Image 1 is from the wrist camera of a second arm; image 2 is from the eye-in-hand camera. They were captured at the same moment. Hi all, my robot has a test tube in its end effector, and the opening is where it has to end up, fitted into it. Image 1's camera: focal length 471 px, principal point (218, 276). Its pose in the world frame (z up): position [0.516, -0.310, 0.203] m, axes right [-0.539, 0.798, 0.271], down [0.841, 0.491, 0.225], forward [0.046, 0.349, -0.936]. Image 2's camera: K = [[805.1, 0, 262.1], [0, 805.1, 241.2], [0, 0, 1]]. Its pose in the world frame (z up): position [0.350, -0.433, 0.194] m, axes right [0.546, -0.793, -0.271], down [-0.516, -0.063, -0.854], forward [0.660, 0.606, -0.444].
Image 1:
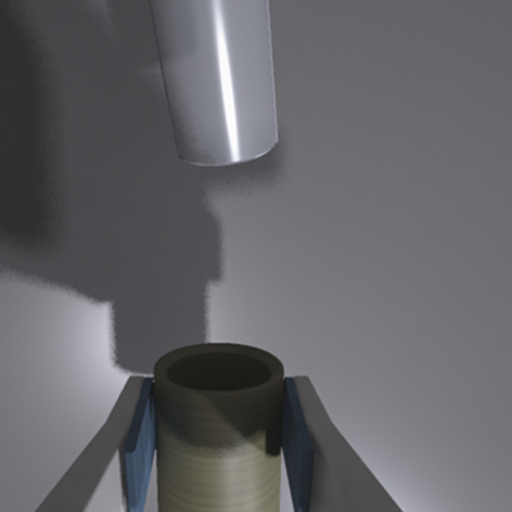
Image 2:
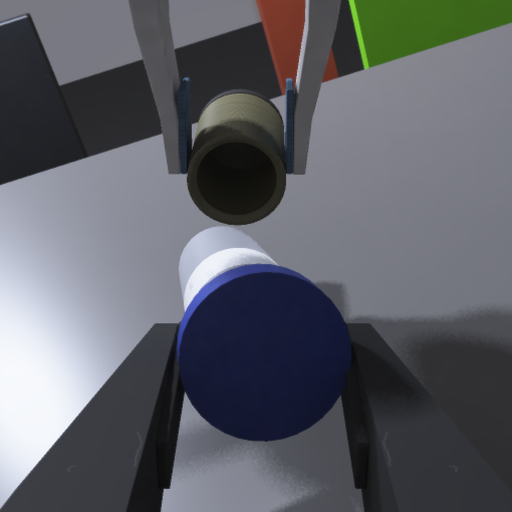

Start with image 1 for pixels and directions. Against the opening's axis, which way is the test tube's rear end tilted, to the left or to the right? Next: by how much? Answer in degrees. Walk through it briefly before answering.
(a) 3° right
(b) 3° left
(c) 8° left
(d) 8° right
Tip at (227, 148)
20 mm back along its center line: (216, 61)
If it were straight, that would be at (227, 61)
The difference has a component of 11.6 px to the left
At about 4.33 px/mm, that's 11.6 / 4.33 = 2.7 mm
Its rear end leans asin(2.7 / 20) = 8° that way, so its tip points to the right
Answer: c
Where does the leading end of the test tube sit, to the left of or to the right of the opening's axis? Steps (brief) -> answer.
Tip at (227, 148), opening at (218, 364)
Gap along the axis ≈ 56.1 mm
Pushed straight in, it lands at (226, 362)
Its miss has a component of 7.9 px to the right
Scale that way ≈ 3.7 px/mm
Offset = 7.9 / 3.7 = 2.1 mm
Answer: Right
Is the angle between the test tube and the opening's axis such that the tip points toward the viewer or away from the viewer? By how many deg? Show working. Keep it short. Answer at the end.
If it were straight, the test tube would be seen about 93° from end-on
It's seen about 71° from end-on
Its rear end leans 93 - 71 = 22° toward the viewer, so its tip points away from the viewer
Answer: Away, 22°
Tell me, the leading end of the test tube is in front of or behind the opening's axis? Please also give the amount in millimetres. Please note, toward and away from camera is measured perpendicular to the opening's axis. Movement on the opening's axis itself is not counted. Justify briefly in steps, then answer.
Image 1: tip at (227, 148), opening at (218, 364)
Image 2: tip at (222, 268), opening at (236, 181)
Let g be the gap along the axis, d the offset away from image 1's camera, and s the offset to the right in image 1
s ≈ 2.1 mm
In image 1 it looks 52.4 mm out along the axis: 0.92 g + 0.39 d = 52.4
In image 2 it looks 25.3 mm out along the axis: 0.42 g + 0.9 d + 0.08 s = 25.3
Solving: g = 56.2 mm, d = 1.7 mm
Answer: Behind, 1.7 mm
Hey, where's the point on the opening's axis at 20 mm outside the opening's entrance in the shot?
(218, 292)
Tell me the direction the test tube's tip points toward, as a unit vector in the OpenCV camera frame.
[0.14, 0.82, 0.55]
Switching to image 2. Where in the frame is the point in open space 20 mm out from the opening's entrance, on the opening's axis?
(234, 207)
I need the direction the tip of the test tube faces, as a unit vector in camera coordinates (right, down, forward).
[-0.13, -0.13, 0.98]
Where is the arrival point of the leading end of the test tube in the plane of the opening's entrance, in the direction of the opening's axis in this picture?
(230, 186)
